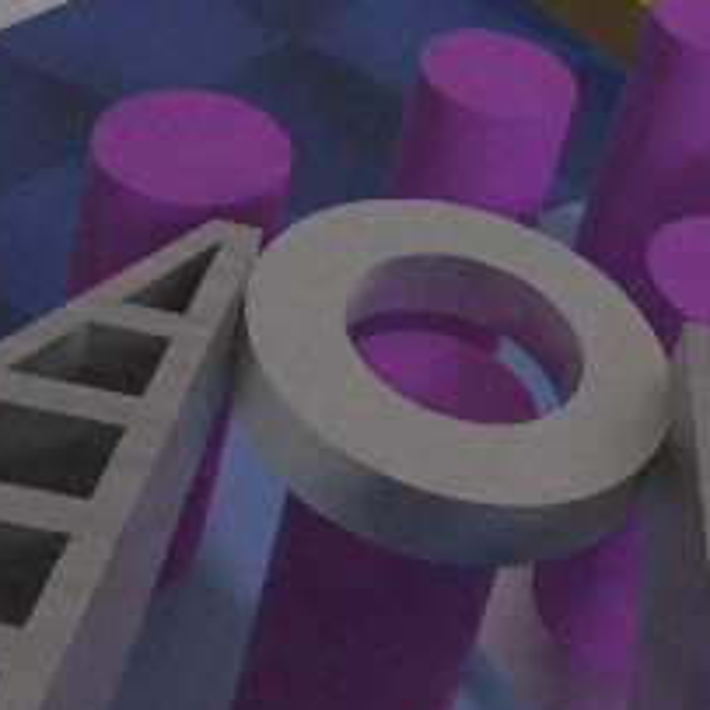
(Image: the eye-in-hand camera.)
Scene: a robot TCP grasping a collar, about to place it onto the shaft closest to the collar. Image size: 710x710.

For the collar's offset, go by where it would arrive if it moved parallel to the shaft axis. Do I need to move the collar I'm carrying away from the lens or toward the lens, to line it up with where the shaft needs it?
I need to move it away from the lens.
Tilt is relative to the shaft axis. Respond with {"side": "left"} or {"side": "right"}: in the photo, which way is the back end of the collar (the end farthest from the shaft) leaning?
{"side": "right"}
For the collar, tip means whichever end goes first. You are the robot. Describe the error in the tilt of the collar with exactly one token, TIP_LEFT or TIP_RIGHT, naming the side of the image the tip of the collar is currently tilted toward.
TIP_LEFT
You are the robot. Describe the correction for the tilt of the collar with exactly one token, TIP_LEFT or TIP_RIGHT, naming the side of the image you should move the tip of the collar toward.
TIP_RIGHT
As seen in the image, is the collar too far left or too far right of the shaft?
Too far right
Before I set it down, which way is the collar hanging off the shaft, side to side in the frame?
Right
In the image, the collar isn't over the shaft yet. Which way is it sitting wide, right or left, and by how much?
Right, 1 mm
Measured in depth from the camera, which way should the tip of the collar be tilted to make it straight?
Away from the camera
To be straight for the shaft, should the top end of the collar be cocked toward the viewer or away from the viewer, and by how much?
Toward the viewer, 3.1°
